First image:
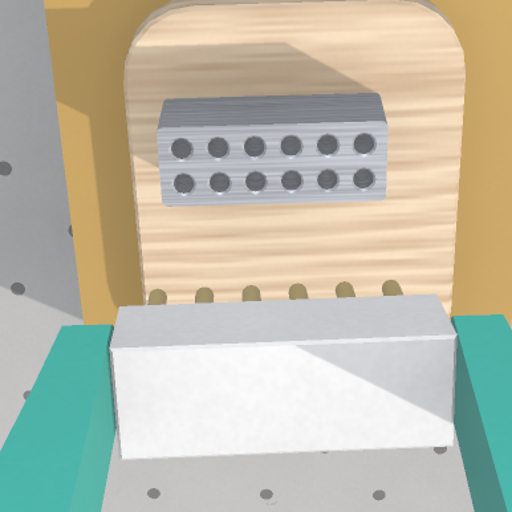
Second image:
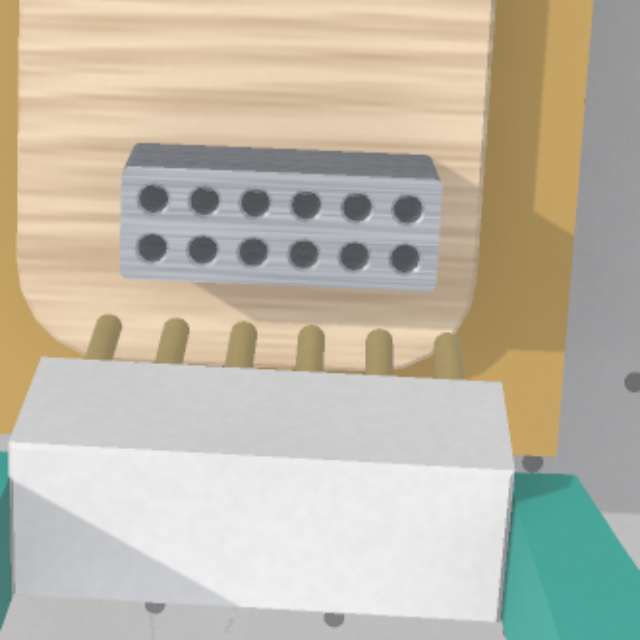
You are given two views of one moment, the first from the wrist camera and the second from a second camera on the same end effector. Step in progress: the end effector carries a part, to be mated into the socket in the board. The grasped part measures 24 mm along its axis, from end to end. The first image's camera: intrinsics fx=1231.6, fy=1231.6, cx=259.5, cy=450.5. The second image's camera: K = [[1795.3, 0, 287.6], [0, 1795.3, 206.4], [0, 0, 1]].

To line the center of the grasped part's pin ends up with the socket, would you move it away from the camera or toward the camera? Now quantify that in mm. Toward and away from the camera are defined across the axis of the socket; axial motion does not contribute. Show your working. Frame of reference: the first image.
The first image: leading end at (275, 315), socket at (272, 164)
The second image: leading end at (276, 365), socket at (280, 229)
Let g be the gap along the axis, d the offset away from the first image's camera, and s the offset to the right in the first image
s ≈ 0.0 mm
In the first image it looks 16.1 mm out along the axis: 0.35 g + 0.94 d = 16.1
In the second image it looks 10.3 mm out along the axis: 0.23 g - 0.97 d - 0.03 s = 10.3
Solving: g = 45.5 mm, d = 0.2 mm
Answer: toward, 0.2 mm
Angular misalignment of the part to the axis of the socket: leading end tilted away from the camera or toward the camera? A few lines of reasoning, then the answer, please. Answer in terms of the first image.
Leading end at (275, 315)
20 mm back along its center line: (283, 383)
If it were straight, that would be at (276, 411)
The difference has a component of 27.0 px toward the camera
At about 8.94 px/mm, that's 27.0 / 8.94 = 3.0 mm
Its rear end leans asin(3.0 / 20) = 9° that way, so its leading end points away from the camera
Answer: away
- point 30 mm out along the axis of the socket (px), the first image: (274, 255)
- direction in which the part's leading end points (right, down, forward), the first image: [-0.03, -0.42, 0.91]
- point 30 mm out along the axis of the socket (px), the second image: (277, 313)
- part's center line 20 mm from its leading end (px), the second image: (261, 502)
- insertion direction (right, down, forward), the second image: [0.00, -0.22, 0.98]
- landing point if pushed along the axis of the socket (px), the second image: (280, 227)
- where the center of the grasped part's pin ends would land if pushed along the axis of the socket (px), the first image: (273, 166)
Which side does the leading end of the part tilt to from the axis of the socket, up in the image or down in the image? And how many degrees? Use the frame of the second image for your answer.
up, 9 degrees
